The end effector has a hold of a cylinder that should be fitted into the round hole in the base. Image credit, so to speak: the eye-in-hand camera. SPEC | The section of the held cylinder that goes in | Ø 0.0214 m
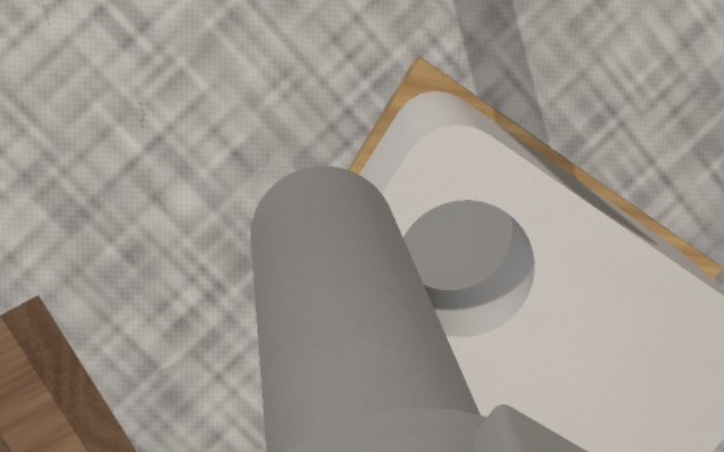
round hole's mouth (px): (464, 270)
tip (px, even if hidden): (322, 232)
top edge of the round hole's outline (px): (465, 200)
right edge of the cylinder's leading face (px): (380, 229)
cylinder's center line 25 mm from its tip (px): (339, 298)
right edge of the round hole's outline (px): (534, 269)
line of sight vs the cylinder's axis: 20°
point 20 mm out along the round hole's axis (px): (476, 302)
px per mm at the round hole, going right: 5.5
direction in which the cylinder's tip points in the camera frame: [-0.18, -0.49, 0.86]
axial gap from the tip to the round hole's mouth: 27.3 mm
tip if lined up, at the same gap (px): (480, 316)
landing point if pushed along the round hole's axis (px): (328, 196)

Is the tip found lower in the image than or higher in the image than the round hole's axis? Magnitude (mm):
13.5 mm higher

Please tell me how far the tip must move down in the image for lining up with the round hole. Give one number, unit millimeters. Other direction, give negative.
+13.5

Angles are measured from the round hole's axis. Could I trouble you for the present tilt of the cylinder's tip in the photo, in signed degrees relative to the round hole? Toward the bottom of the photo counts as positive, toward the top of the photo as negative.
-7°

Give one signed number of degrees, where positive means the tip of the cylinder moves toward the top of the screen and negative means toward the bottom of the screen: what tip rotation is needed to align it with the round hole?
-7

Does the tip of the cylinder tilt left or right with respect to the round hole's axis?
left

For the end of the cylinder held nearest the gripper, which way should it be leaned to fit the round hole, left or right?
left
